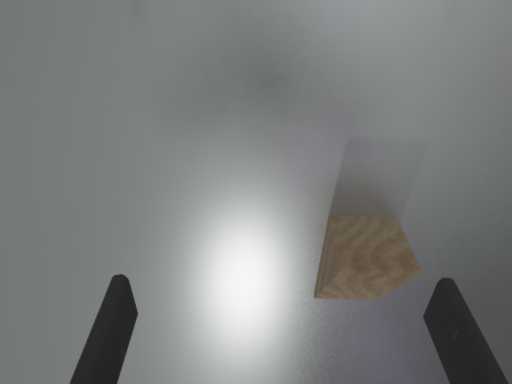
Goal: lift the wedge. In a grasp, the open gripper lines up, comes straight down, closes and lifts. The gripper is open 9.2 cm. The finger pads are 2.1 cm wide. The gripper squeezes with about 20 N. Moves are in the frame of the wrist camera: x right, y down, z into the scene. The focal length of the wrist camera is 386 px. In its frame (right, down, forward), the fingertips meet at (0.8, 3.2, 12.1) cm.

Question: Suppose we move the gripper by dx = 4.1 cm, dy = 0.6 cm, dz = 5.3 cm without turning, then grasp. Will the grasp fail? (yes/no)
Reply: no

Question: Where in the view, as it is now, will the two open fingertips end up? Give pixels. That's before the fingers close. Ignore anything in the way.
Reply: (263, 276) and (467, 278)

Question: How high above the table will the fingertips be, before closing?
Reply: 2.0 cm
